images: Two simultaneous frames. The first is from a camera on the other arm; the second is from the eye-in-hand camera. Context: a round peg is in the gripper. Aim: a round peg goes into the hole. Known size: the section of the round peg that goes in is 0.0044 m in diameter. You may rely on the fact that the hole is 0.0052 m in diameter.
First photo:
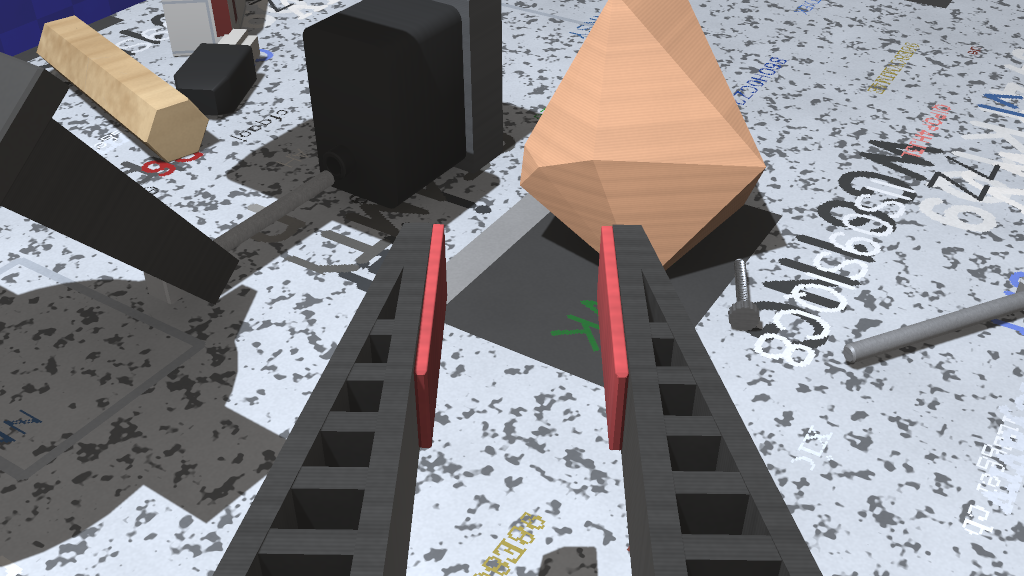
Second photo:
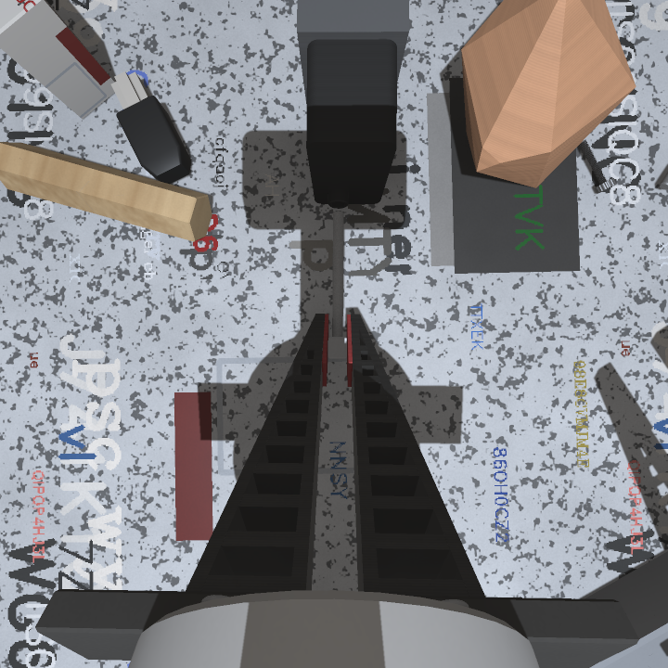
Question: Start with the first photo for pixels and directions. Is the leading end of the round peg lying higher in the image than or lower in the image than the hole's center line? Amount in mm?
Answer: 1.9 mm lower
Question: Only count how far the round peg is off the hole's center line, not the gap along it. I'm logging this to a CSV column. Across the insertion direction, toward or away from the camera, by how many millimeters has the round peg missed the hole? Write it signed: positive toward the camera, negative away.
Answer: -1.4
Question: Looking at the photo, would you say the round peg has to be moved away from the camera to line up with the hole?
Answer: No
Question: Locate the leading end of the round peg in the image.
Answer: (329, 177)
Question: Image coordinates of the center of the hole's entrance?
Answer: (333, 166)
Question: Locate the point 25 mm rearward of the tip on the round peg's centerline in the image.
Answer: (263, 218)
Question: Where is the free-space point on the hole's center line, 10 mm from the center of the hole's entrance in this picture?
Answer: (307, 182)
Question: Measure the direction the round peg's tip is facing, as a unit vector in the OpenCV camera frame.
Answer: [0.56, -0.49, 0.67]
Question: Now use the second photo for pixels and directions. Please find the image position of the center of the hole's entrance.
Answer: (338, 205)
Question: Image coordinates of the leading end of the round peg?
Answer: (338, 212)
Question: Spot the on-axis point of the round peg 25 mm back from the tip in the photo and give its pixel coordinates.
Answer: (338, 272)
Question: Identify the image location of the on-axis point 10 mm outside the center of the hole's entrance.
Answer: (338, 229)
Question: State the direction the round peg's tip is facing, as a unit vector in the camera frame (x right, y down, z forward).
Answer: [0.01, -1.00, 0.02]
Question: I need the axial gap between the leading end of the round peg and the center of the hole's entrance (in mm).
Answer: 2.0
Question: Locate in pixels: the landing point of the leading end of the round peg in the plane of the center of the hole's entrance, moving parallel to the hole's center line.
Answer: (338, 207)
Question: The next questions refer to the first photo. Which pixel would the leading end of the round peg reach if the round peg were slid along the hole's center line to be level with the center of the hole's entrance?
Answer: (334, 173)
